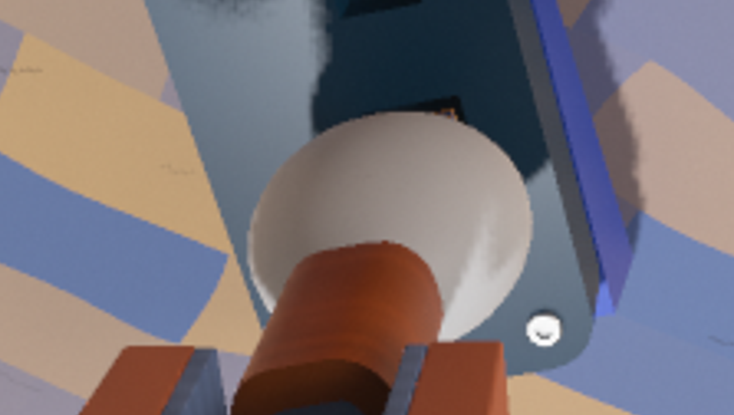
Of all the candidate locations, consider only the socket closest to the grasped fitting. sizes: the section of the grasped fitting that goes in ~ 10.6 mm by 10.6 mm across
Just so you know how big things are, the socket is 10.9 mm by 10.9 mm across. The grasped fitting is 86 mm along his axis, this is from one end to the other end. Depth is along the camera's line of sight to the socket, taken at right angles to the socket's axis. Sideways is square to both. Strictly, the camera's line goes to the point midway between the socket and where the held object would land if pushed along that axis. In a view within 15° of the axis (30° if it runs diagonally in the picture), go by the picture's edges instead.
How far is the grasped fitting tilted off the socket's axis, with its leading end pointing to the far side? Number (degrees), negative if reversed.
-0.1
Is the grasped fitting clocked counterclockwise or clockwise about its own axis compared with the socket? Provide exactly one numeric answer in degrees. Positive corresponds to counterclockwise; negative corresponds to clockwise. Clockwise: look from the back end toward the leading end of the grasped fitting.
0.0
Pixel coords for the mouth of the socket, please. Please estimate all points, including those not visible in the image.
(423,151)
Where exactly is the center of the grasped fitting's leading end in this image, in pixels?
(421,155)
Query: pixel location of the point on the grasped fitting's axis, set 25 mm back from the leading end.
(383,255)
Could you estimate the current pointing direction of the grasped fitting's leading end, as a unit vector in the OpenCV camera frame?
[0.01, -0.50, 0.86]
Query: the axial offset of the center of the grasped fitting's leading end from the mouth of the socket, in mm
1.0
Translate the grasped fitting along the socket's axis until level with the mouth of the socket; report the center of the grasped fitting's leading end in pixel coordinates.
(423,151)
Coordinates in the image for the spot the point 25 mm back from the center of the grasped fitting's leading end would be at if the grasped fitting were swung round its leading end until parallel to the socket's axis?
(383,254)
